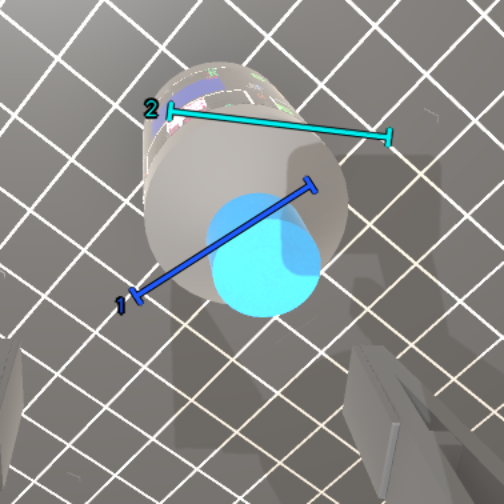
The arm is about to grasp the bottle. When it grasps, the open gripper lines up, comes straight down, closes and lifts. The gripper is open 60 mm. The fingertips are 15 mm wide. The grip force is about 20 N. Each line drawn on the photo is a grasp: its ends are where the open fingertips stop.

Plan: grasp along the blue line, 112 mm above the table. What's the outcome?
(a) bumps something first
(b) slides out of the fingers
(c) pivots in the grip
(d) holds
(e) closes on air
d
